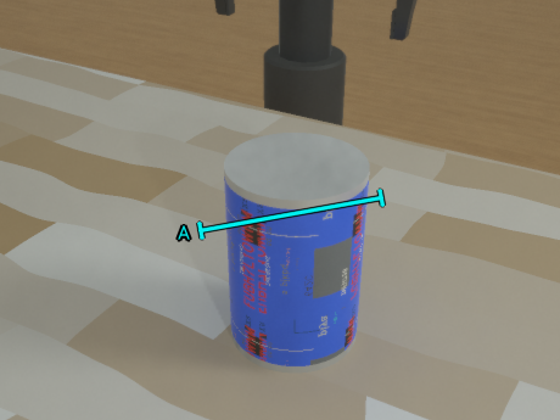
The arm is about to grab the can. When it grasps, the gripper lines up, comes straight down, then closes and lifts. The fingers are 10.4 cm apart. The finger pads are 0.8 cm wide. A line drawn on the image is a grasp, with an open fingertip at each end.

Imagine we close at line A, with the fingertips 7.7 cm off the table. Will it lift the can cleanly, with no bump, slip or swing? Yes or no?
Yes
